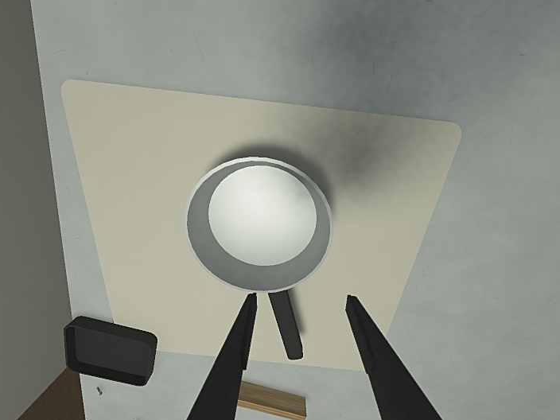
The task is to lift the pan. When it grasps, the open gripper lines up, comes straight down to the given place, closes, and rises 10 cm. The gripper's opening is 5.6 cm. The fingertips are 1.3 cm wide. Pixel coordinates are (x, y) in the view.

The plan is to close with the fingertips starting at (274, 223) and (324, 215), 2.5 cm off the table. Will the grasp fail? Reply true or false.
true
